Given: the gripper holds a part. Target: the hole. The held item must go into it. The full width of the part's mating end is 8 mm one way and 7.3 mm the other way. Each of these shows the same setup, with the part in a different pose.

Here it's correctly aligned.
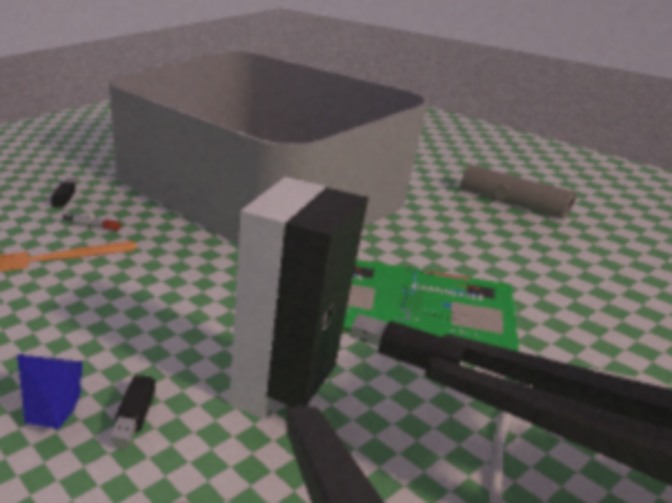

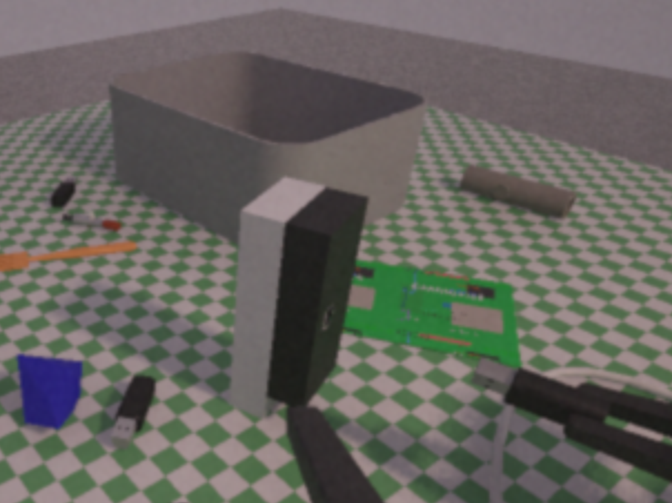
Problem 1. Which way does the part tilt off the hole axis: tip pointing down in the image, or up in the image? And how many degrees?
Up, 2 degrees

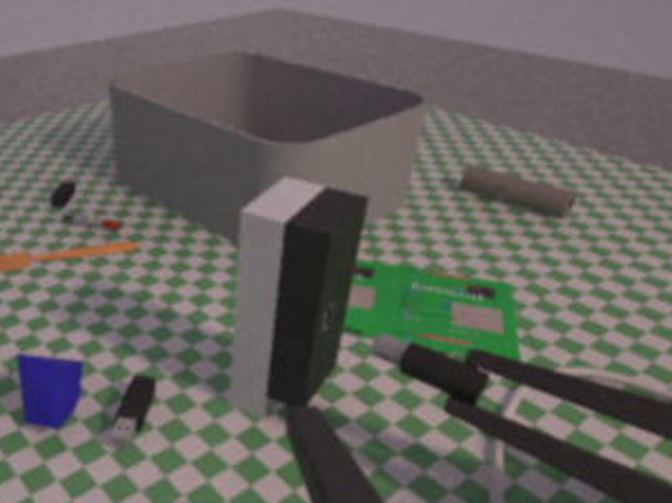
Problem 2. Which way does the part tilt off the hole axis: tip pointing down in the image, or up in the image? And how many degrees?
Up, 4 degrees

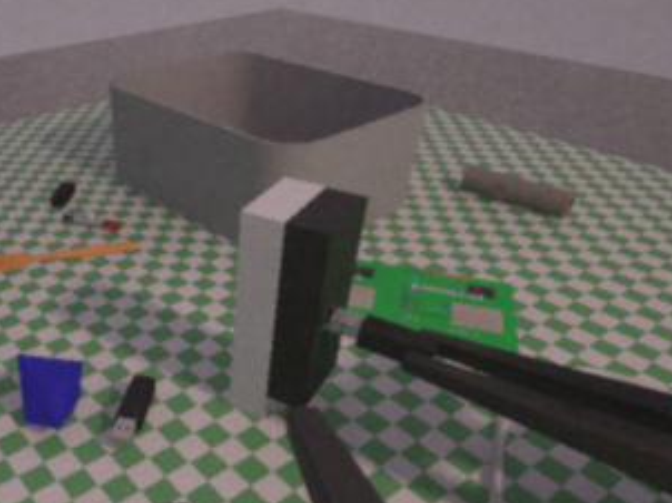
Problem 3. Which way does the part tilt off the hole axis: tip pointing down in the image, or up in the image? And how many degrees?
Up, 1 degree

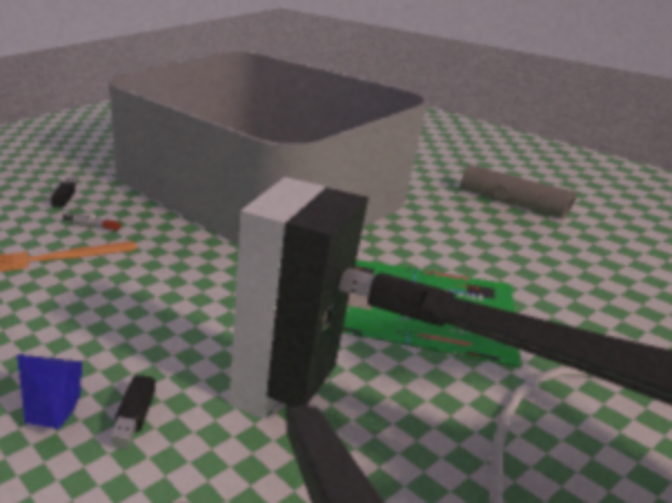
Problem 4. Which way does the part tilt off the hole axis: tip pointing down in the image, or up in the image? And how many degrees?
Down, 1 degree

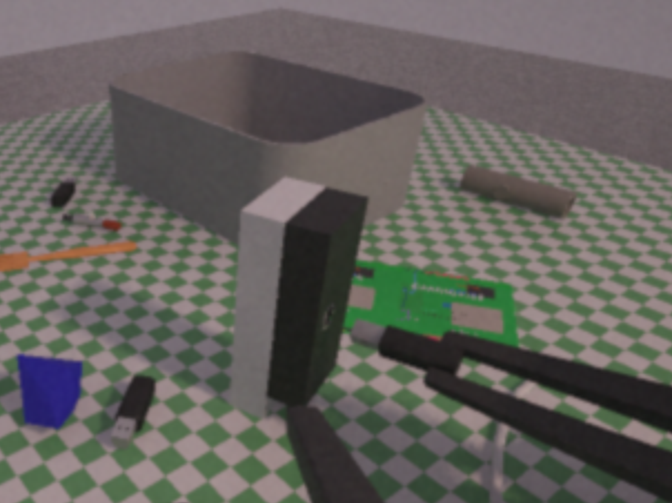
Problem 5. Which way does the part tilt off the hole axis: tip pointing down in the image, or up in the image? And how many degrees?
Down, 1 degree

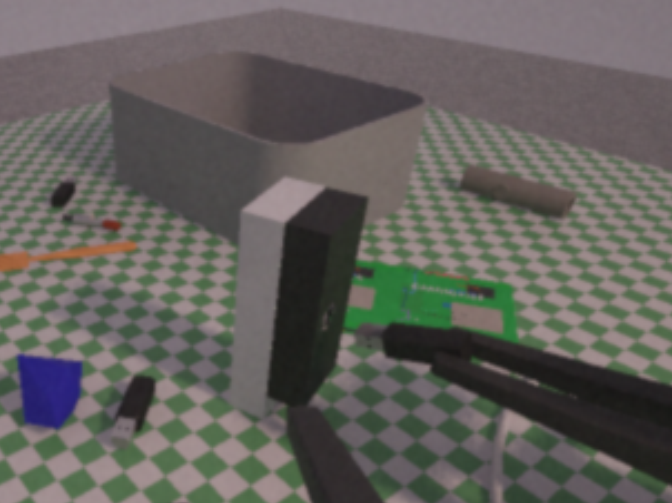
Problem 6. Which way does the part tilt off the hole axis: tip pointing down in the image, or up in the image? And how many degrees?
Down, 10 degrees

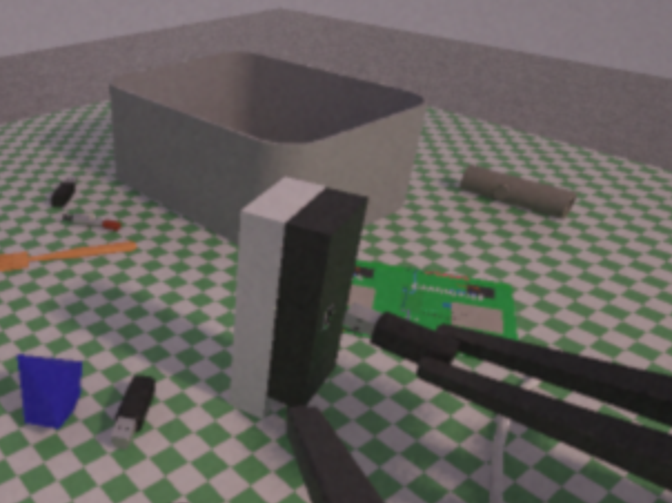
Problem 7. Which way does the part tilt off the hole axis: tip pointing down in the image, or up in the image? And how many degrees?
Up, 5 degrees
